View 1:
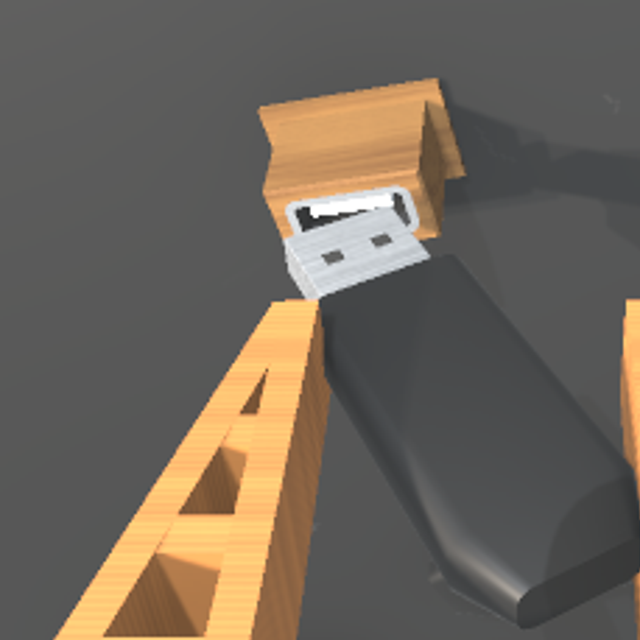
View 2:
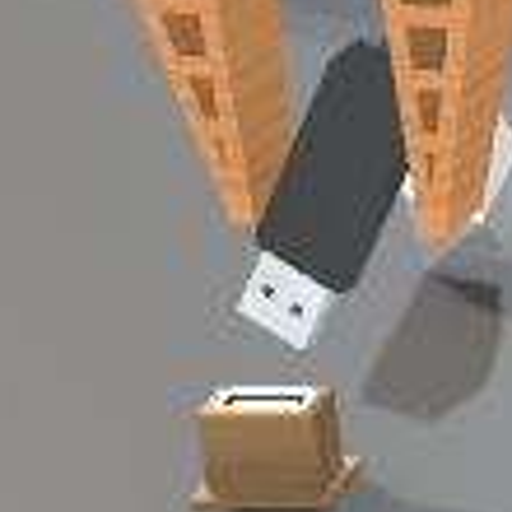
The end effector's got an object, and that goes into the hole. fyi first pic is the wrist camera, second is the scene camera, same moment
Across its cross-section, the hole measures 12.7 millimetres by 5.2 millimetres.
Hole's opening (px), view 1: (352, 216)
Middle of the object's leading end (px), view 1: (339, 236)
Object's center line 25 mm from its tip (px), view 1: (441, 381)
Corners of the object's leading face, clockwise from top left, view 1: (282, 237), (389, 202), (392, 235), (288, 271)
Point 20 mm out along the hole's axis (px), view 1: (332, 349)
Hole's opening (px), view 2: (264, 399)
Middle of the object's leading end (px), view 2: (275, 326)
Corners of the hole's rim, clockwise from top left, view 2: (230, 392), (310, 392), (299, 407), (219, 407)
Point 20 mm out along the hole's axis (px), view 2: (247, 277)
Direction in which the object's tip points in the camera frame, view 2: [-0.41, 0.83, 0.37]
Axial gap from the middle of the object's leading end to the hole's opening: 9.4 mm
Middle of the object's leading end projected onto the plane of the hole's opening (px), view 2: (283, 383)
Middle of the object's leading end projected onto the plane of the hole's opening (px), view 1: (348, 178)

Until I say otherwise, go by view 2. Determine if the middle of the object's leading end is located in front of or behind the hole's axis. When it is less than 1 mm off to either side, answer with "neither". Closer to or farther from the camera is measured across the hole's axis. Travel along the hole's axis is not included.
Behind

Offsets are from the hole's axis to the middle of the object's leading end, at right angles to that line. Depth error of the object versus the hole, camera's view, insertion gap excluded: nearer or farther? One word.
farther

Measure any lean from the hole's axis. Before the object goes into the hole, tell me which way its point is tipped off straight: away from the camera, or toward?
Away

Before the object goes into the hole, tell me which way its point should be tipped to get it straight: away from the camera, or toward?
Toward

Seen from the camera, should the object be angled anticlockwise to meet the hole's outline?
Yes

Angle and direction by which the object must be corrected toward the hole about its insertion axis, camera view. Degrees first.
11° counterclockwise

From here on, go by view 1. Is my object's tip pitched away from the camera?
Yes.
